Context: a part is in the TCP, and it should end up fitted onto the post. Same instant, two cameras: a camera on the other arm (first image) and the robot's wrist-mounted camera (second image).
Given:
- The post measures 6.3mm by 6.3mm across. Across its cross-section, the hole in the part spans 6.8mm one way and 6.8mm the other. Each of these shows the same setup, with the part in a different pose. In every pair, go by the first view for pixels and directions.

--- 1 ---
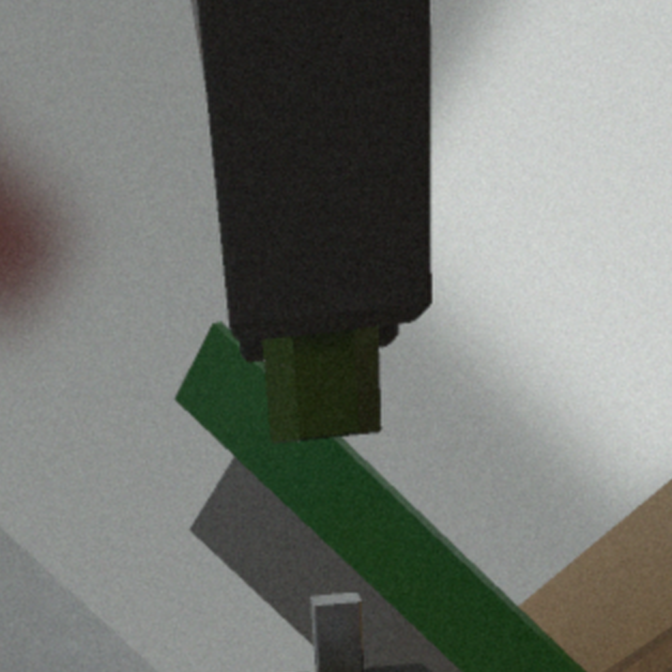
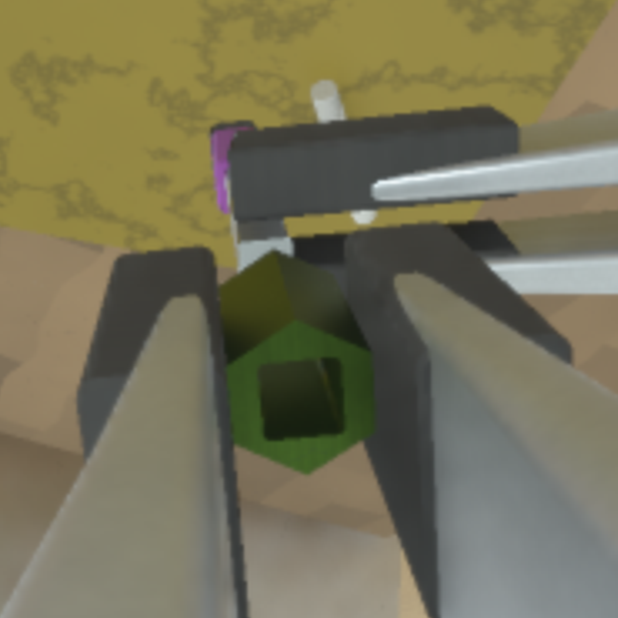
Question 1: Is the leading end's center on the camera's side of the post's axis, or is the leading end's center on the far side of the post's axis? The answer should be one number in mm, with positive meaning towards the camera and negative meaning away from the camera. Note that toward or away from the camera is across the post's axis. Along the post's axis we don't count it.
0.0
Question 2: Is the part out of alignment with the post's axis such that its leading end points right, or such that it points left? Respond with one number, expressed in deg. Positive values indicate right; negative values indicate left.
0
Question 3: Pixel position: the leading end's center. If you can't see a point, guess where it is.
(326, 438)
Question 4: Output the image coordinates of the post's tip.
(335, 598)

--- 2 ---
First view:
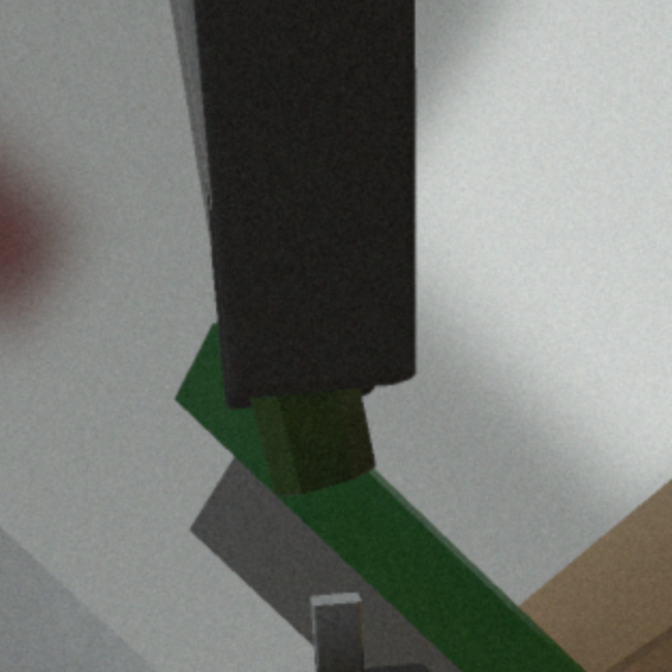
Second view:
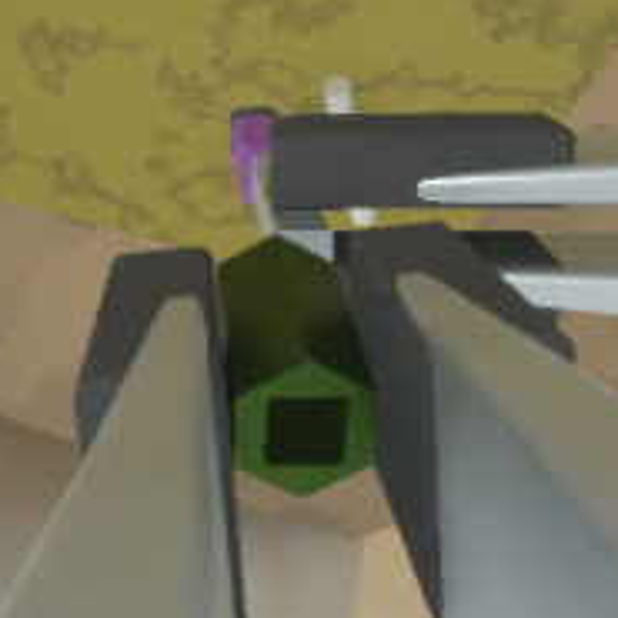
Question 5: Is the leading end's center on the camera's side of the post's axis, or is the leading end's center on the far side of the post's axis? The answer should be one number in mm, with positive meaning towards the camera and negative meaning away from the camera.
-4.5
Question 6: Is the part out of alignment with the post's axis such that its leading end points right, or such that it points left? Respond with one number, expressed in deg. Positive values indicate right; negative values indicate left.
10
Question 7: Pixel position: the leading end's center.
(326, 482)
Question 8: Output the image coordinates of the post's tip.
(335, 598)

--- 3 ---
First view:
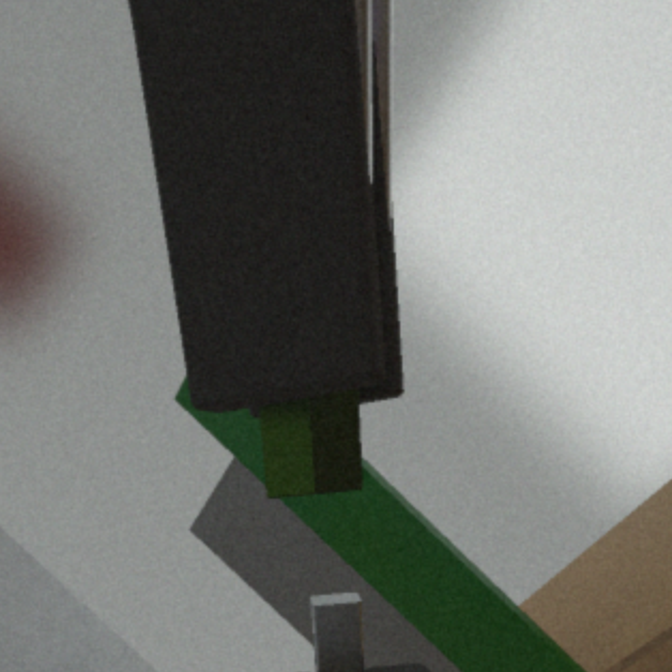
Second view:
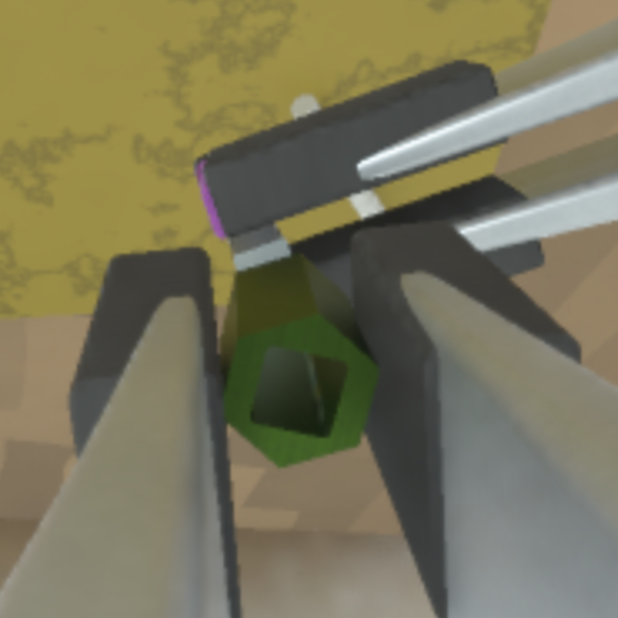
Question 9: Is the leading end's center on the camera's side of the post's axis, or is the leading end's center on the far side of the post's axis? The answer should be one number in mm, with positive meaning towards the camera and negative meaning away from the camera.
0.0
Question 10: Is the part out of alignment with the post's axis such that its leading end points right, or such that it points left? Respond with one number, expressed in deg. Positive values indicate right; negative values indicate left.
0
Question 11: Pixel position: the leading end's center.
(314, 494)
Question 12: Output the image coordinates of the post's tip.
(335, 598)

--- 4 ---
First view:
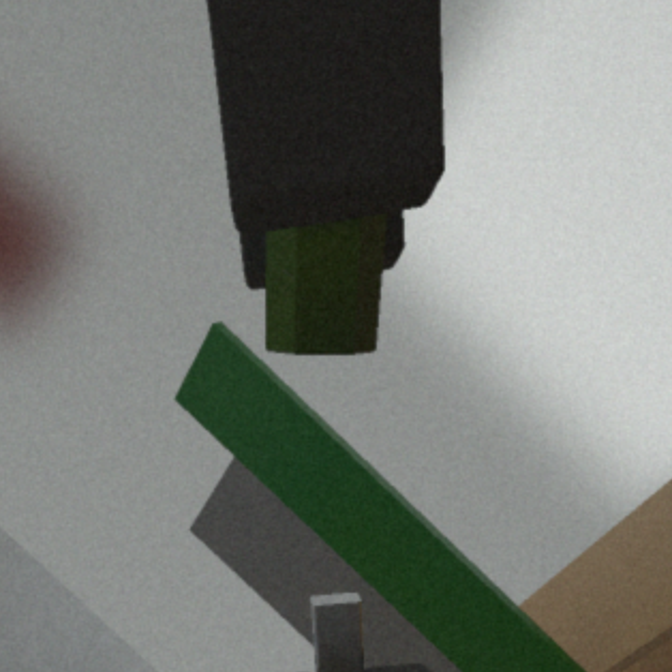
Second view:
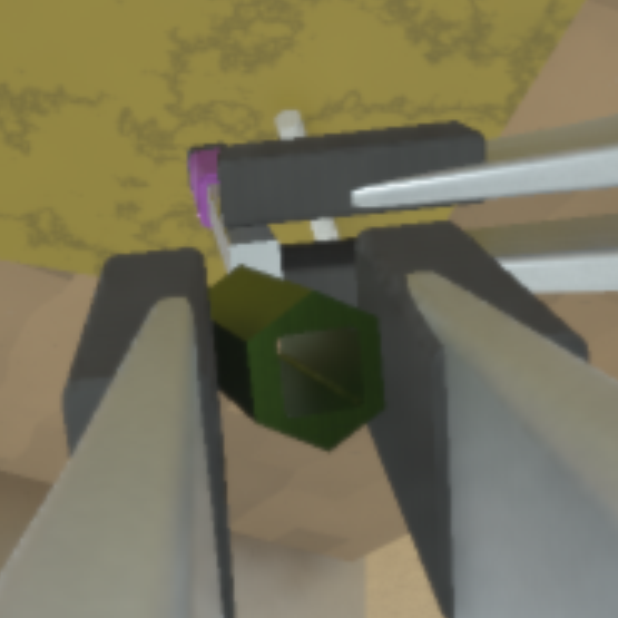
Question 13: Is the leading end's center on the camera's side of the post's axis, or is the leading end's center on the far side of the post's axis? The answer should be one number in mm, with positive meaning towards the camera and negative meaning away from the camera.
-3.7
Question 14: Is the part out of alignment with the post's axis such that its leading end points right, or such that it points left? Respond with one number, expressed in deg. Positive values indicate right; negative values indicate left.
-6
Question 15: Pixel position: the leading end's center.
(320, 352)
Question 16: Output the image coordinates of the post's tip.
(335, 598)
